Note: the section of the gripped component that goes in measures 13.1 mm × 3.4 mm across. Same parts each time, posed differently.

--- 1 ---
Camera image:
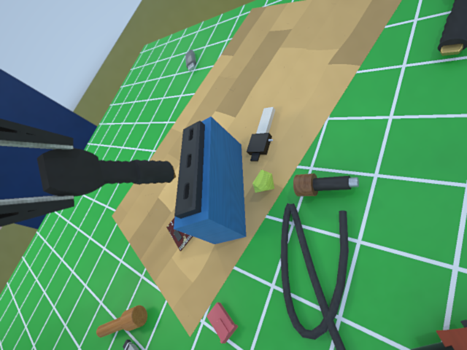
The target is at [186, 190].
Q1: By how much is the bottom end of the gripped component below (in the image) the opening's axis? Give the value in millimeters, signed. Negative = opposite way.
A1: -8.3
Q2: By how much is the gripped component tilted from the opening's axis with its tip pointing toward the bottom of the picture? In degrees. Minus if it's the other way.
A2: -21.3
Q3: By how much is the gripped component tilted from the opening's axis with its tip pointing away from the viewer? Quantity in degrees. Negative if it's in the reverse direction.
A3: 17.1
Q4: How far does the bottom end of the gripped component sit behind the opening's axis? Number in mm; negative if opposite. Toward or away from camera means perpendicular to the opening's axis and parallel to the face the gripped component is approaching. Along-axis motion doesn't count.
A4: 11.7
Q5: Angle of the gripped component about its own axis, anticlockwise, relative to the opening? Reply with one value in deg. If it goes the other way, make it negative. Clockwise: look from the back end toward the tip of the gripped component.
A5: 1.7
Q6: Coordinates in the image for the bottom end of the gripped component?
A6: [173, 171]

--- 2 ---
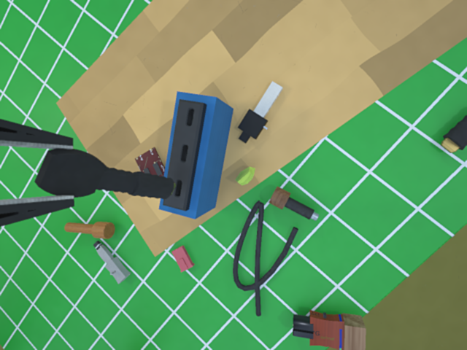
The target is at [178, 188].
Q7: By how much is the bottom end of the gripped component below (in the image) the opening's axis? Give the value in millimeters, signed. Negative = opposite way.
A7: -0.4
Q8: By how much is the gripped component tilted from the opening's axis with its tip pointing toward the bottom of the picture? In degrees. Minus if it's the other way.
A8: 16.3
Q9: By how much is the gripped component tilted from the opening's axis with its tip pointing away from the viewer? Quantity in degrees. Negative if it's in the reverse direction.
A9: -11.5
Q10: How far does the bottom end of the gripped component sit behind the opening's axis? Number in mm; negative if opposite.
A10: -0.2
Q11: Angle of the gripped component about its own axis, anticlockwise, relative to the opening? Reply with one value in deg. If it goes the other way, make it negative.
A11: -14.6
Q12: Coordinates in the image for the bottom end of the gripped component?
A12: [172, 189]

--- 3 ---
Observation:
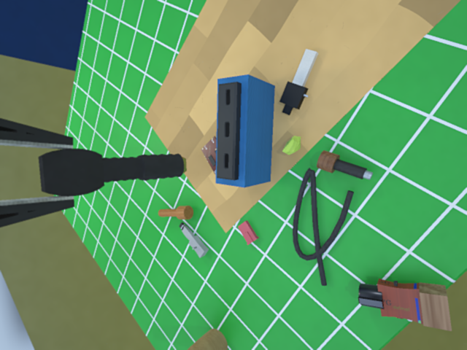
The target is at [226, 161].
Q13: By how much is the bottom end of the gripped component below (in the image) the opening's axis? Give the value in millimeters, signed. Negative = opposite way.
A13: 0.6
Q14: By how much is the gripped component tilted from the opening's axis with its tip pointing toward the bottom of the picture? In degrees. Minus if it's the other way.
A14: 0.6
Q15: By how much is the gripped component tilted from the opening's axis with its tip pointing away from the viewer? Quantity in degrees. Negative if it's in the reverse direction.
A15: -3.8
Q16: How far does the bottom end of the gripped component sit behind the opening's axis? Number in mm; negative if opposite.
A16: -3.2
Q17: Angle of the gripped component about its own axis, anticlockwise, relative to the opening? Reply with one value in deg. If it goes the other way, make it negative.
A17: 5.0
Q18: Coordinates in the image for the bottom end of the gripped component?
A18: [185, 164]

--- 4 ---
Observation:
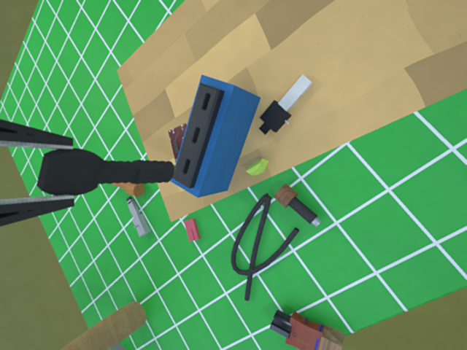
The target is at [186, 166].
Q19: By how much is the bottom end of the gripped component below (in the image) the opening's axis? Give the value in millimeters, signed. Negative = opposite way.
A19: 3.7
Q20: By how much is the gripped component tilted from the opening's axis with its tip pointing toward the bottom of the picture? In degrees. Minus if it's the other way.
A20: 3.2
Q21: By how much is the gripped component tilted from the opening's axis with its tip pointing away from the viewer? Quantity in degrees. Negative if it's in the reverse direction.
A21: 0.0
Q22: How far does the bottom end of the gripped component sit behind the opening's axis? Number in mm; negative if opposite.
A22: -7.7
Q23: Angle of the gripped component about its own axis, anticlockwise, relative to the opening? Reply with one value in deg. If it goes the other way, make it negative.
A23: -2.8
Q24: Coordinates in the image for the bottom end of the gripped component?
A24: [173, 171]

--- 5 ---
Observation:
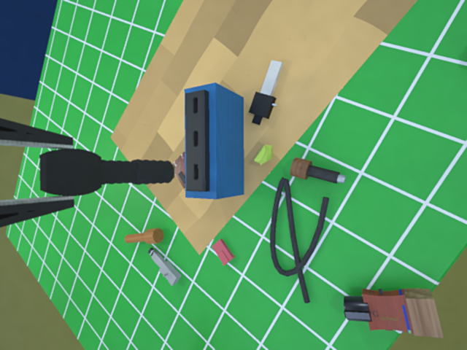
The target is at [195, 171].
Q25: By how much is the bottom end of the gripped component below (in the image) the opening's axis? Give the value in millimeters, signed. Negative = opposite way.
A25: 0.0
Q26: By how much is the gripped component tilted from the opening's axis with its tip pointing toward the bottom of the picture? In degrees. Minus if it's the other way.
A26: 0.0
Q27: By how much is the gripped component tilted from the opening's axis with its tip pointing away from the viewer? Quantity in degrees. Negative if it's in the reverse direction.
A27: 0.0
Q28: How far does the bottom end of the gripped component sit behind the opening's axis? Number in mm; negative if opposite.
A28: 0.0
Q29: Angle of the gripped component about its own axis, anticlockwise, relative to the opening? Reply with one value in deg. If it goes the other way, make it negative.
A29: 0.0
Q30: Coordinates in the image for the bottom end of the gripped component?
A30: [173, 171]

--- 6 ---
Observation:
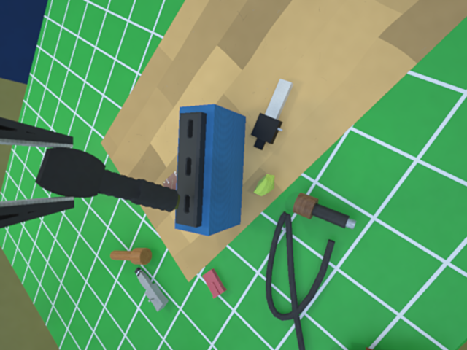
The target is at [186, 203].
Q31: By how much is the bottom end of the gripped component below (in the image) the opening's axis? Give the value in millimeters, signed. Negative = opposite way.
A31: -2.4
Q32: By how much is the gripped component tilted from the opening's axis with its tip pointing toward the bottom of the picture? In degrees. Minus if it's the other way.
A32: 18.1
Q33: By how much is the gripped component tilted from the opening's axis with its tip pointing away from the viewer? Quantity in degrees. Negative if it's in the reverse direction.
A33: -2.9
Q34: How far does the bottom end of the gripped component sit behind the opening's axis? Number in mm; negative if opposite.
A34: 2.0
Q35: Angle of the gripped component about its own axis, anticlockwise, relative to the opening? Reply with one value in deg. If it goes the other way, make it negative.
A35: 3.8
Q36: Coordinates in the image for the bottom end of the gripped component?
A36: [178, 202]

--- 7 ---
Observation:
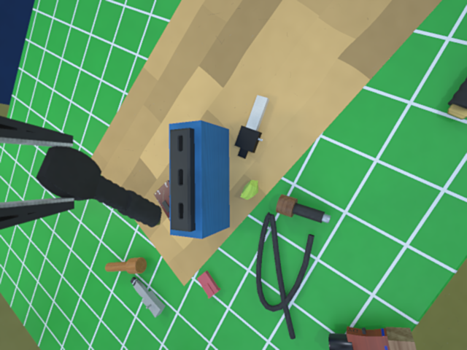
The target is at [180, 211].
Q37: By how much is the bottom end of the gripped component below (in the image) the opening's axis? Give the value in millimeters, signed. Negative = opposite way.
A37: 2.4
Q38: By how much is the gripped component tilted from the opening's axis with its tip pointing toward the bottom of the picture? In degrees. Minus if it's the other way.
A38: 26.2
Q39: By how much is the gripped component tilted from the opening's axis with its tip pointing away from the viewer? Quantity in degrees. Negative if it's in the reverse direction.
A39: 8.3
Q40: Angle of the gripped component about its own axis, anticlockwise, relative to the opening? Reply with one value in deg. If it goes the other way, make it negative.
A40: 10.4
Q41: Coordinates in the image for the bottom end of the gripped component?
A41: [159, 218]

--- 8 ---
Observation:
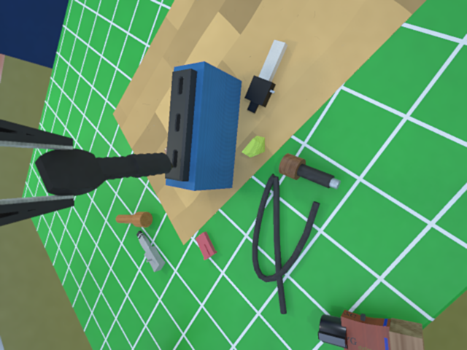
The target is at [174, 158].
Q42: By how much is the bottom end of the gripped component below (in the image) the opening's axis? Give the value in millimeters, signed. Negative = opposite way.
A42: 3.4
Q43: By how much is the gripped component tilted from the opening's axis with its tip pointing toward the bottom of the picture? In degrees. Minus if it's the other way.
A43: -5.4
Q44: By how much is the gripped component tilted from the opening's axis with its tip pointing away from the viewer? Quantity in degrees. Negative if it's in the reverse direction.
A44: 8.4
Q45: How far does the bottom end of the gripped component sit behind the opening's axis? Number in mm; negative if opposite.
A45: -0.5
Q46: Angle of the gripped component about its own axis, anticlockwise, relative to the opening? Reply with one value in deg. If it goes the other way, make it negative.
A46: 35.6
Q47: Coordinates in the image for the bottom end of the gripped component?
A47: [169, 162]
